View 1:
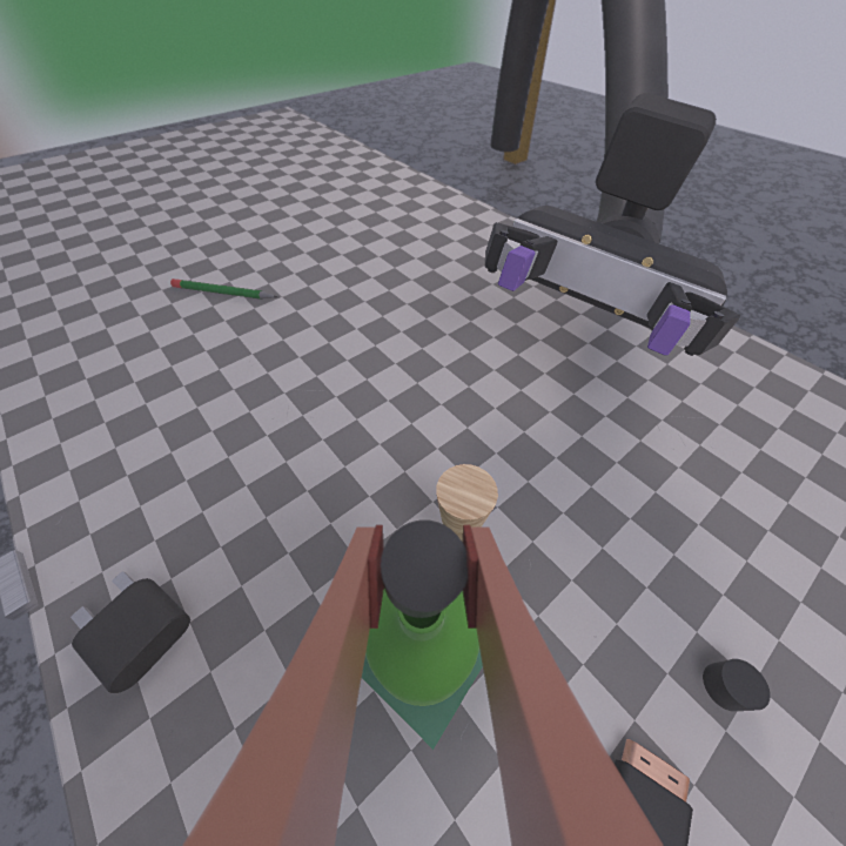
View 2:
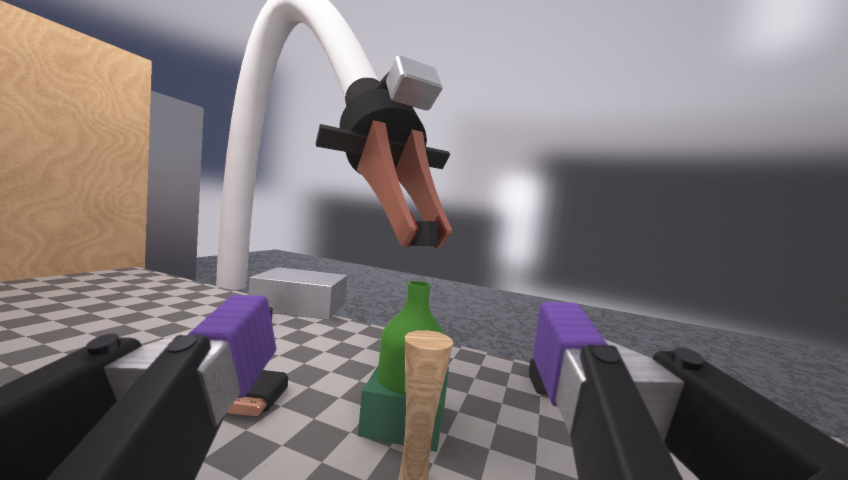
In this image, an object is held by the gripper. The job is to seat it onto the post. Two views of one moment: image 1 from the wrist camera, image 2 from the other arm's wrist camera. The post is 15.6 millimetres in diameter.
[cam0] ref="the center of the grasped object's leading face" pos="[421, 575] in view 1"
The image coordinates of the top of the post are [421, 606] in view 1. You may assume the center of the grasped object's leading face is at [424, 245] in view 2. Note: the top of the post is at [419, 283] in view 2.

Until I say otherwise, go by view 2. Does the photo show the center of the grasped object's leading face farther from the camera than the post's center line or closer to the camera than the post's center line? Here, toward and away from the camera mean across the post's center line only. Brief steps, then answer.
View 2: leading end at [424, 245], post at [419, 283]
View 1: leading end at [421, 575], post at [421, 606]
Let g be the gap along the axis, d the offset away from view 2's camera, and s the offset to the right in view 2
s ≈ 0.7 mm
In view 2 it looks 26.2 mm out along the axis: 0.97 g + 0.22 d = 26.2
In view 1 it looks 7.3 mm out along the axis: 0.22 g - 0.84 d + 0.5 s = 7.3
Solving: g = 27.3 mm, d = -1.1 mm
Answer: Closer
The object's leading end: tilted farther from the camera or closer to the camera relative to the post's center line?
Closer
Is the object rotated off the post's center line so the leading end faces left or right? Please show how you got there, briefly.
Leading end at [424, 245]
10 mm back along its center line: [424, 231]
If it were straight, that would be at [426, 231]
The difference has a component of 1.7 px left
At about 1.45 px/mm, that's 1.7 / 1.45 = 1.2 mm
Its rear end leans asin(1.2 / 10) = 7° that way, so its leading end points right
Answer: Right
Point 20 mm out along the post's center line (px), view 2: [422, 255]
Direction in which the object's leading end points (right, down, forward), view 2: [0.01, 1.00, 0.00]
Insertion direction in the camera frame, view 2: [-0.11, 0.99, 0.09]
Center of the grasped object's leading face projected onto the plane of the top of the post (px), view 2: [420, 283]
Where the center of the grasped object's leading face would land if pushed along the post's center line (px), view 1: [421, 601]
